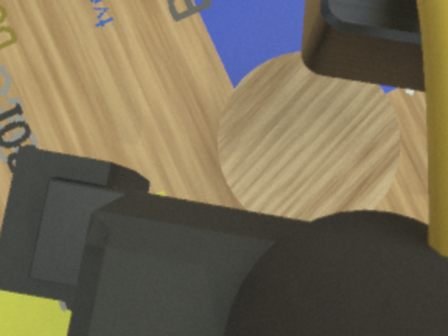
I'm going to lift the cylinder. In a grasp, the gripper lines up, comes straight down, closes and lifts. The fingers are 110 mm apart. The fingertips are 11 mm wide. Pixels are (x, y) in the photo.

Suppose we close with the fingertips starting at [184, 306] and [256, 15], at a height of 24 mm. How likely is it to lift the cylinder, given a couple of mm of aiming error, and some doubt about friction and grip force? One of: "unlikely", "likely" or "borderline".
unlikely
